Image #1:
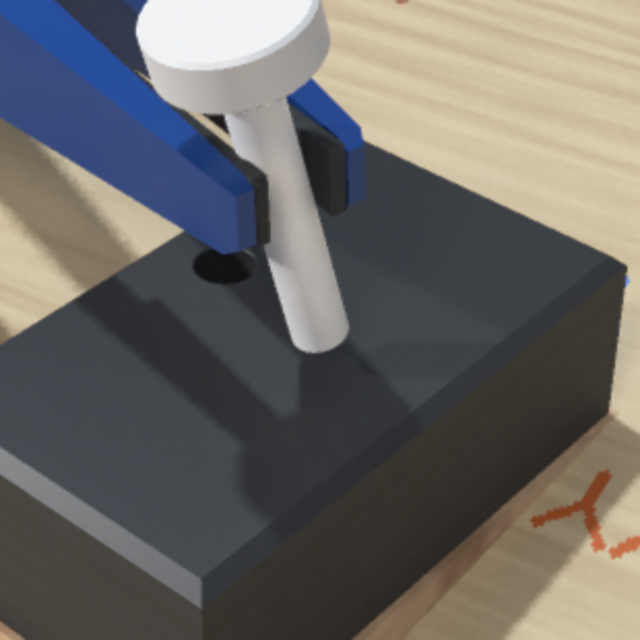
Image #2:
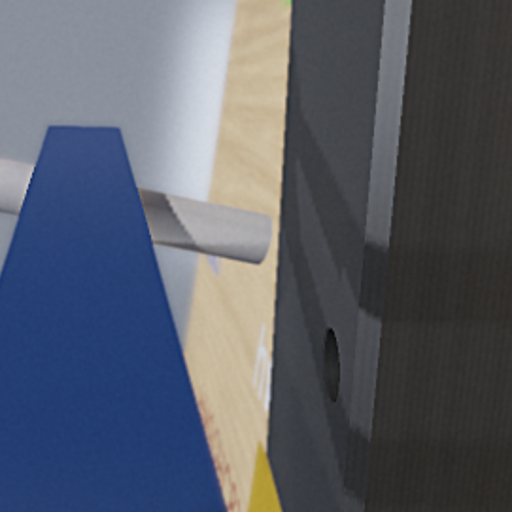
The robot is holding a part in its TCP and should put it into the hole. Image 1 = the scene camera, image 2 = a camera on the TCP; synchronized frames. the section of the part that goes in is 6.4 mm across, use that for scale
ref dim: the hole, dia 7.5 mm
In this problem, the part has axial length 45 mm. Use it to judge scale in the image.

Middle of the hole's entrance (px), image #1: (224, 264)
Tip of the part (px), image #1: (320, 331)
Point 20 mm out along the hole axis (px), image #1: (223, 122)
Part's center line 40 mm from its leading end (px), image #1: (238, 48)
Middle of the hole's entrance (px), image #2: (330, 365)
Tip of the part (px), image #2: (262, 239)
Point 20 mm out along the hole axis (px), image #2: (139, 364)
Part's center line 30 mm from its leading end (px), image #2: (26, 190)
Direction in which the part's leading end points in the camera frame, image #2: [0.97, 0.21, 0.15]
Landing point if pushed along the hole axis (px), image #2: (297, 240)
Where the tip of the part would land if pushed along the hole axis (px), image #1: (319, 361)
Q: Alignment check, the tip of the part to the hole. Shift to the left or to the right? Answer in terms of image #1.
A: Left
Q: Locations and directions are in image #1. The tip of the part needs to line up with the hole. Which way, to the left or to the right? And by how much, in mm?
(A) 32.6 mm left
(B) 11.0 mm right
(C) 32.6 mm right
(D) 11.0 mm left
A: D
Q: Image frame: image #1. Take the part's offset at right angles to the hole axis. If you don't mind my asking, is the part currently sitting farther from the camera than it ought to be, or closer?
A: closer
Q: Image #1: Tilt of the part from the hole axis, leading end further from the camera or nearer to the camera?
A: Further
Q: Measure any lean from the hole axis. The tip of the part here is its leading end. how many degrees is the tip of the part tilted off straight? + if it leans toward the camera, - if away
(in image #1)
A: -7.0°
